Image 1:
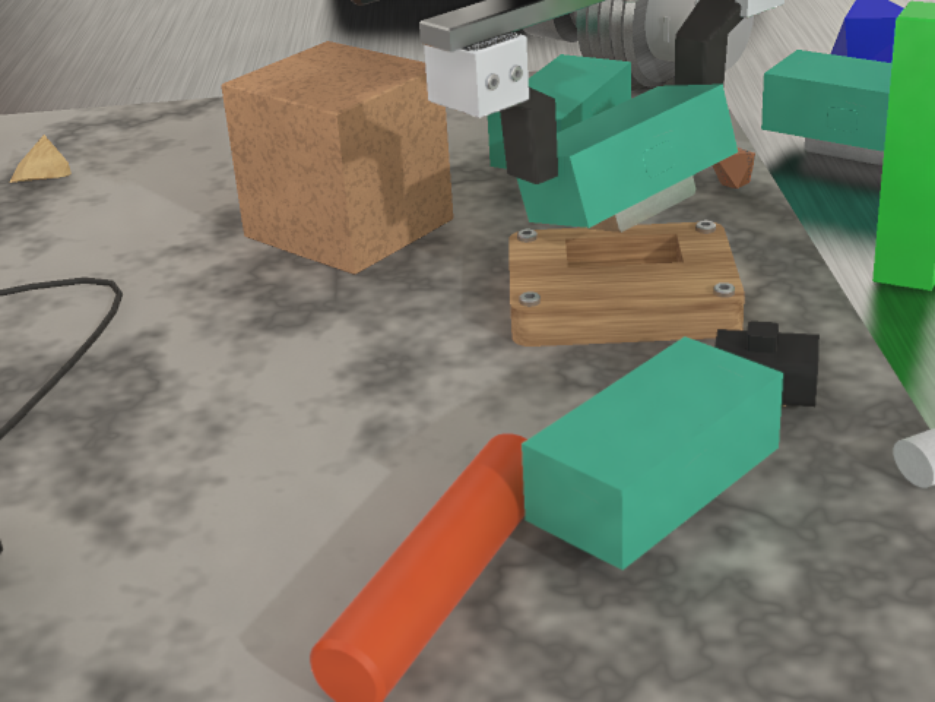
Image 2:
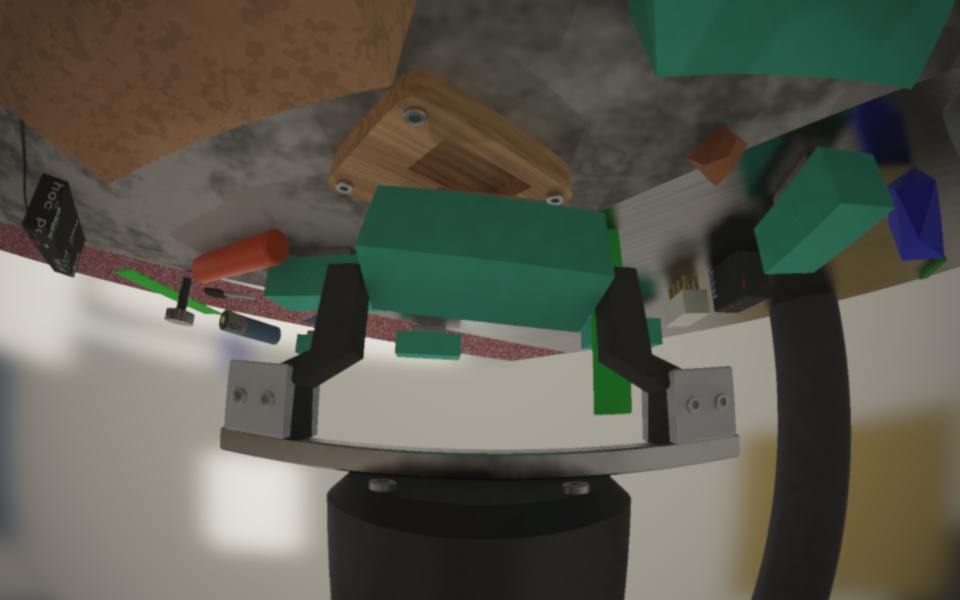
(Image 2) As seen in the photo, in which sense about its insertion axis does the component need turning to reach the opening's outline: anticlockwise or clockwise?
clockwise
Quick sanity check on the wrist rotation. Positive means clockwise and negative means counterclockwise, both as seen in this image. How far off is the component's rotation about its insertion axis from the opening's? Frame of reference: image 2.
-38°
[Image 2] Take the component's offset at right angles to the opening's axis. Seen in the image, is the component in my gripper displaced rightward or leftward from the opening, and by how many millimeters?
Rightward, 5.3 mm
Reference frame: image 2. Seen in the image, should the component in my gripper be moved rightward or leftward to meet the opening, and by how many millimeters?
Leftward, 5.3 mm
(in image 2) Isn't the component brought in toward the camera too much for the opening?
No
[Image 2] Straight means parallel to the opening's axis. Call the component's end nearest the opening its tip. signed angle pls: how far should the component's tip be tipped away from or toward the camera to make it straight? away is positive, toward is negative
-16°
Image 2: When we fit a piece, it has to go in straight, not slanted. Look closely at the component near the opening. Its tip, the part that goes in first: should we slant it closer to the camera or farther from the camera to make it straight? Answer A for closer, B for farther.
A
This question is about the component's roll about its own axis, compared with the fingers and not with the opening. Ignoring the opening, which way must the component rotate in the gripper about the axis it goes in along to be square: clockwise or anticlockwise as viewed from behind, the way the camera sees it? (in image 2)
anticlockwise
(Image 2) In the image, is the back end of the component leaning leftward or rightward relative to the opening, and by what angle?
Leftward, 3°
